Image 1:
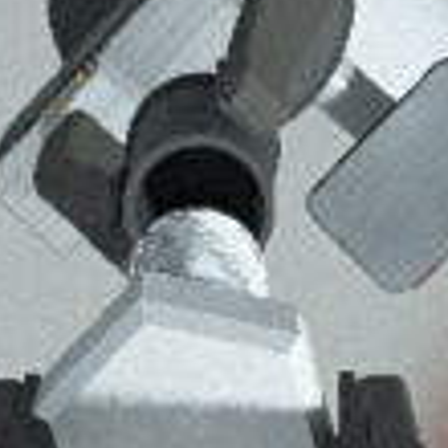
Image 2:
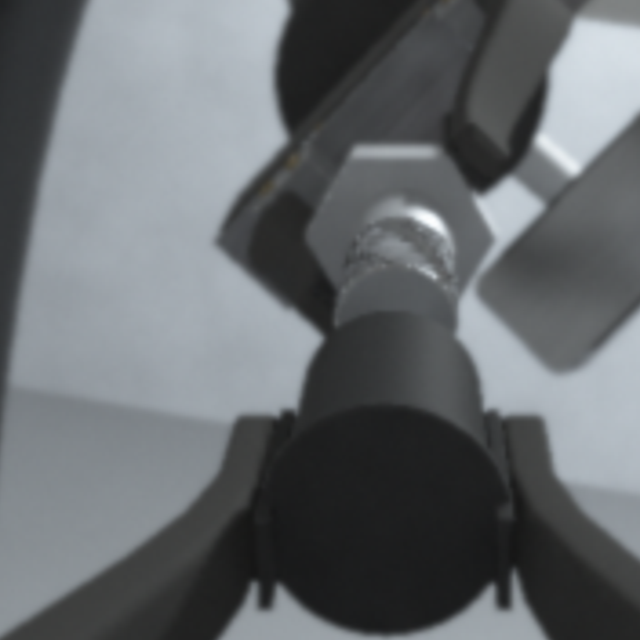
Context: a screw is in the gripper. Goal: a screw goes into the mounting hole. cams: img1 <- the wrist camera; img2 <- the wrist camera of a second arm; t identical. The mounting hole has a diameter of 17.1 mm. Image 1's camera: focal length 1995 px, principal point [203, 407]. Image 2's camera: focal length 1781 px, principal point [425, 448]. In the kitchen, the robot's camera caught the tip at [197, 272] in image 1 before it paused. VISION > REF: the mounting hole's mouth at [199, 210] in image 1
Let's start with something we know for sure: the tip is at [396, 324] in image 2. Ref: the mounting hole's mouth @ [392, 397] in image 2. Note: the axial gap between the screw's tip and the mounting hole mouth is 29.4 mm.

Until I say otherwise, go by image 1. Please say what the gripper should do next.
It's lined up and straight, so push it straight in.

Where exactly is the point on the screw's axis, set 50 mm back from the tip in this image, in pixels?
[189, 420]

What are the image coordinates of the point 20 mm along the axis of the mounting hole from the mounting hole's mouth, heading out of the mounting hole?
[197, 250]

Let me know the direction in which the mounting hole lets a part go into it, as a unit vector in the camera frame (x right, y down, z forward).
[0.01, -0.34, 0.94]

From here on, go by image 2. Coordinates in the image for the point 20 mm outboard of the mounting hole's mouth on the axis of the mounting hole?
[395, 346]

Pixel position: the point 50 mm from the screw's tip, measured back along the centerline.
[401, 235]

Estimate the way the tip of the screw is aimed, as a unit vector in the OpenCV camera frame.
[0.00, 0.34, -0.94]

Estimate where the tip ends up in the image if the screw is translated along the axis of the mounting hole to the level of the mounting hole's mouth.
[392, 396]

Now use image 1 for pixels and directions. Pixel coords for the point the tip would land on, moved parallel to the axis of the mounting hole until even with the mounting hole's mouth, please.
[200, 210]

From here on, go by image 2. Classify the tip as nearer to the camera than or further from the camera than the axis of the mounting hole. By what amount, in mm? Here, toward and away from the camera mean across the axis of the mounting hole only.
0 mm
